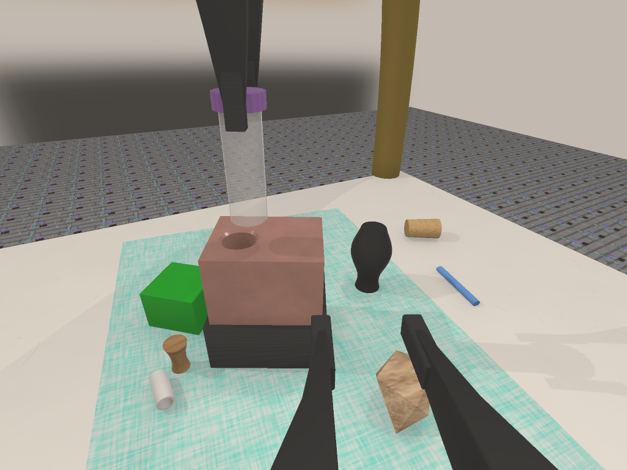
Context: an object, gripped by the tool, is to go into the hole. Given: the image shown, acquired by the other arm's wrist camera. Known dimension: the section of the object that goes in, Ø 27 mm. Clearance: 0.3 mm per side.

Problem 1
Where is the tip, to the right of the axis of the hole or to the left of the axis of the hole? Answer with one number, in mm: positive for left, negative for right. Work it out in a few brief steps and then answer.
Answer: Tip at [249, 219], hole at [238, 238]
Gap along the axis ≈ 21.8 mm
Pushed straight in, it lands at [251, 244]
Its miss has a component of 12.0 px right
Scale that way ≈ 1.3 px/mm
Offset = 12.0 / 1.3 = 9.2 mm
Final answer: -9.2

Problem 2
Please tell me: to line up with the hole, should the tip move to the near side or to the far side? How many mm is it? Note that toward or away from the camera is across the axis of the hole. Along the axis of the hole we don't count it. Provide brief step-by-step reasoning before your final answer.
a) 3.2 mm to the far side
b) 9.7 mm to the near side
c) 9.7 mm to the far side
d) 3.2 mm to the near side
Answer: Tip at [249, 219], hole at [238, 238]
Gap along the axis ≈ 21.8 mm
Pushed straight in, it lands at [251, 244]
Its miss has a component of 6.4 px to the near side
Scale that way ≈ 0.66 px/mm
Offset = 6.4 / 0.66 = 9.7 mm
Final answer: c

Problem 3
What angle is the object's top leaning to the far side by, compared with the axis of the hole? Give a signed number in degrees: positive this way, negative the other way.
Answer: 0

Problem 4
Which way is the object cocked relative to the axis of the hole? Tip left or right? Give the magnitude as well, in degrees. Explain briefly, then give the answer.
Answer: Tip at [249, 219]
50 mm back along its center line: [243, 152]
If it were straight, that would be at [243, 152]
The difference has a component of 0.0 px left
At about 1.52 px/mm, that's 0.0 / 1.52 = 0.0 mm
Its top leans asin(0.0 / 50) = 0° that way
Final answer: 0 degrees

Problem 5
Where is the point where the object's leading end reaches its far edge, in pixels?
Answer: [248, 211]

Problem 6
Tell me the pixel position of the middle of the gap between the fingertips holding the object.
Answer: [243, 121]

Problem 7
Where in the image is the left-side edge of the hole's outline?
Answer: [221, 240]

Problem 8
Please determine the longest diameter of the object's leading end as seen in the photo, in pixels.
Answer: 33 px

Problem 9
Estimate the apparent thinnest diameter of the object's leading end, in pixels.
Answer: 15 px

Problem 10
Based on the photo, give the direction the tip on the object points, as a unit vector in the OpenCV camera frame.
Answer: [-0.02, 0.86, 0.50]

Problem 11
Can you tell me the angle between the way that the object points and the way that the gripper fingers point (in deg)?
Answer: 0 degrees

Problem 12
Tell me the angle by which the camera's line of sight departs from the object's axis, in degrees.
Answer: 63 degrees

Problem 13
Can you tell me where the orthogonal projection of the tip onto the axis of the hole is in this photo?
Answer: [236, 214]
